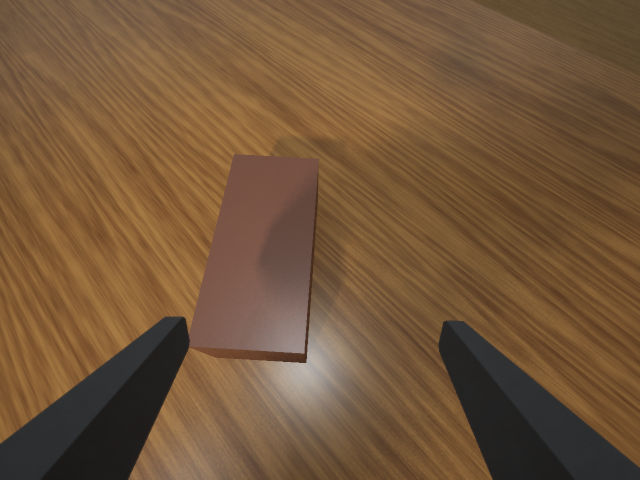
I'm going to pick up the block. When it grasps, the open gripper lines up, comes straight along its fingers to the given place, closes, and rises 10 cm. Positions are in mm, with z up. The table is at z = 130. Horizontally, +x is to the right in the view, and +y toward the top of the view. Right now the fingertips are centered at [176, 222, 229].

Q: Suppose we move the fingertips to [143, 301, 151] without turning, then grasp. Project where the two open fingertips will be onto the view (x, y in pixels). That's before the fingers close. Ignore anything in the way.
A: [204, 240] and [337, 242]

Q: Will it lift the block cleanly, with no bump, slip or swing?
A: Yes.
